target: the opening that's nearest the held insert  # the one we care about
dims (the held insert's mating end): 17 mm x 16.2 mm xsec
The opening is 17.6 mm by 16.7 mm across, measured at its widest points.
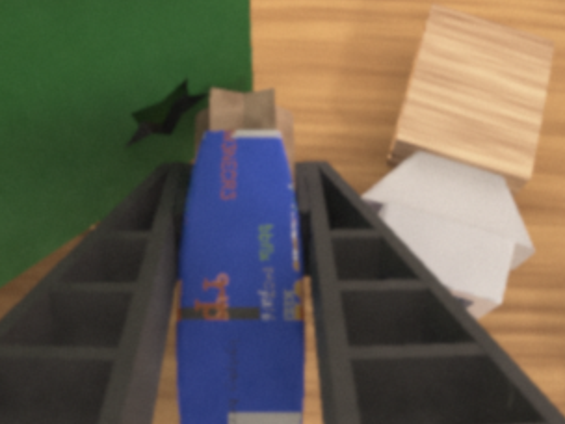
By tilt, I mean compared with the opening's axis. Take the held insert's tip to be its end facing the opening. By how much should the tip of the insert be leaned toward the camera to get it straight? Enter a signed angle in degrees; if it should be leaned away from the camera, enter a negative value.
8°
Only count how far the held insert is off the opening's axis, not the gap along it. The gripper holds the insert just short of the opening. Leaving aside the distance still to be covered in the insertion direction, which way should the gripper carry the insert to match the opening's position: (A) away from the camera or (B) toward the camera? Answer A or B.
B
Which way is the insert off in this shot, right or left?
It's off to the right.
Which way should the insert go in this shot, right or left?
It should go left.
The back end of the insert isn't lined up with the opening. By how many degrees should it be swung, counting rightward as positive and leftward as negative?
+34°
